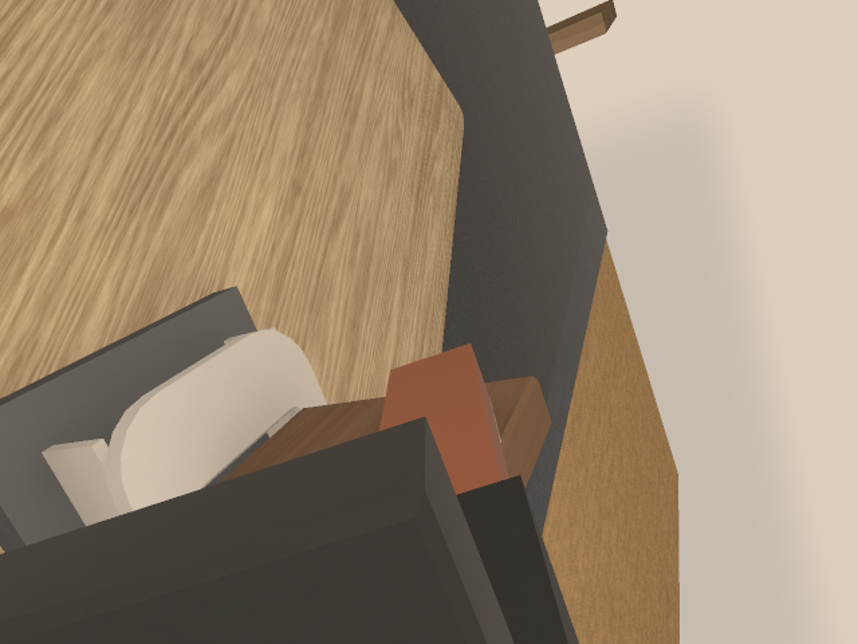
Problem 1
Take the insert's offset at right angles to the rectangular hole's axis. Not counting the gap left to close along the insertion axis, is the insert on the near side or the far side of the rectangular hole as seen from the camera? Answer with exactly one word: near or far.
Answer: far
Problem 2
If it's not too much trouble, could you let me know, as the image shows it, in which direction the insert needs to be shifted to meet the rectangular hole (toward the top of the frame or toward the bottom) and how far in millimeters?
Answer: Toward the bottom of the frame, 0.7 mm
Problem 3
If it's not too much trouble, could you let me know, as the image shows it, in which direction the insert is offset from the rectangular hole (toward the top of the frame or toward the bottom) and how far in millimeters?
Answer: Toward the top of the frame, 0.7 mm
